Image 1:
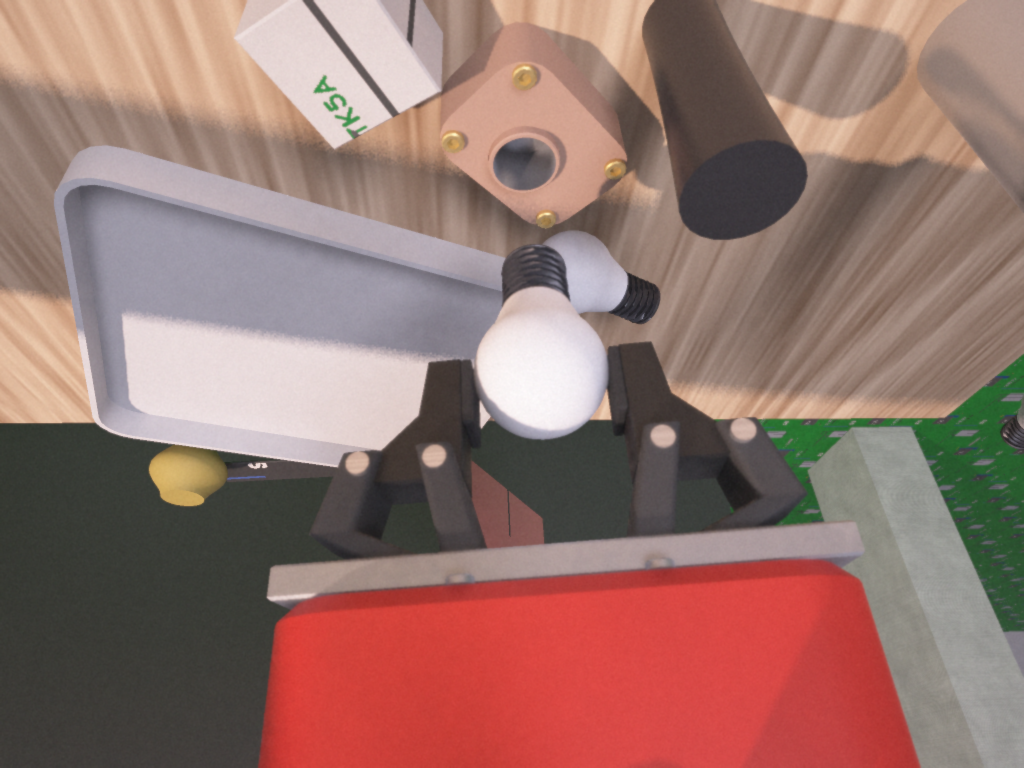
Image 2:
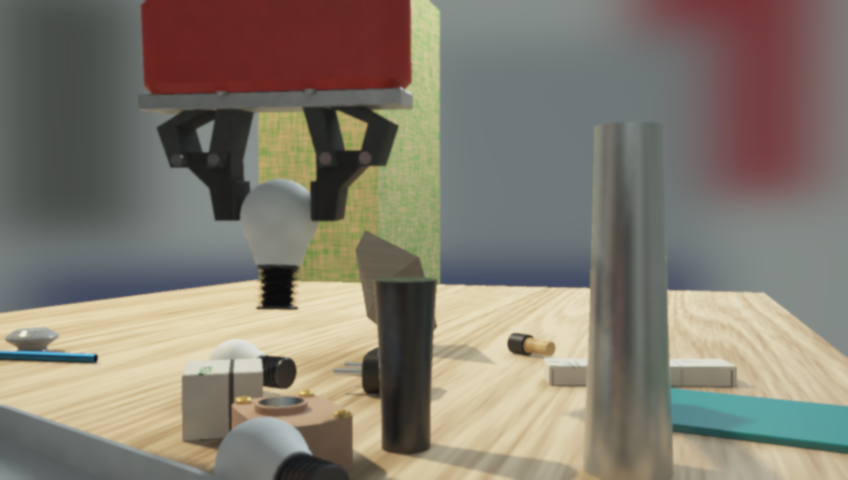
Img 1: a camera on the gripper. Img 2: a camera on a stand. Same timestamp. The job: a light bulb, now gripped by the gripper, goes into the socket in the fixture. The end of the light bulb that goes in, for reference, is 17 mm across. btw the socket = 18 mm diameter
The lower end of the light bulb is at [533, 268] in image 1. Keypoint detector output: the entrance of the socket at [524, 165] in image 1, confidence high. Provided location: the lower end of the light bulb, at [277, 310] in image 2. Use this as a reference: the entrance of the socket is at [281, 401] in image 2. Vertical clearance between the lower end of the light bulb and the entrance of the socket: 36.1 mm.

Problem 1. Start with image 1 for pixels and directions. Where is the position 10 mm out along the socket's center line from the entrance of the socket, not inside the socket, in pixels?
[526, 188]
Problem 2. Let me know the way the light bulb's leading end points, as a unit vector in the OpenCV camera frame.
[-0.02, -0.76, 0.65]
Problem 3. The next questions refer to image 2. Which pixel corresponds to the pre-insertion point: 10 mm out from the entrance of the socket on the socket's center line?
[281, 375]
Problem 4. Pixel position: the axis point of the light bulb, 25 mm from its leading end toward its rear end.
[279, 245]
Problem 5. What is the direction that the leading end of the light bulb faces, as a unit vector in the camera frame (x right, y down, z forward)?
[-0.01, 0.99, -0.10]
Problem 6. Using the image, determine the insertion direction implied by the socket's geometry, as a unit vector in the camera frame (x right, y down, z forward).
[0.00, 1.00, 0.02]
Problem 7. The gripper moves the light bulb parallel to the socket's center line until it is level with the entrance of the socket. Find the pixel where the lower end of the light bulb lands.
[277, 403]
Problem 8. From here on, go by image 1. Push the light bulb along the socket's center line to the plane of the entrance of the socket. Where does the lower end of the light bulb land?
[525, 177]
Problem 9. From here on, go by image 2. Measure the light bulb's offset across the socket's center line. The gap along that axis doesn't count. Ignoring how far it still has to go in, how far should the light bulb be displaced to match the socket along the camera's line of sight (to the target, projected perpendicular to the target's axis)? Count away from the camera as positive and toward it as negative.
+4.0 mm
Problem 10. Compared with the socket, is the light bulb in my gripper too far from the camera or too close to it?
It's too close to the camera.
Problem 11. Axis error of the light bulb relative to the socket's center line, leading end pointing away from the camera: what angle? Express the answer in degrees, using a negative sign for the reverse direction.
-7
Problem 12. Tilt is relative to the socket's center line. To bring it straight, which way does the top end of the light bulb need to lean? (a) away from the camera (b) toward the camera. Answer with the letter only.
b
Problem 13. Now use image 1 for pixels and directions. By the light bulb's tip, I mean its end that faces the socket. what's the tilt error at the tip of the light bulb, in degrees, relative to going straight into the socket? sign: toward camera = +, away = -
-7°
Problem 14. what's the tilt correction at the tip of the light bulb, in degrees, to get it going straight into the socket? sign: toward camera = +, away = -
+7°
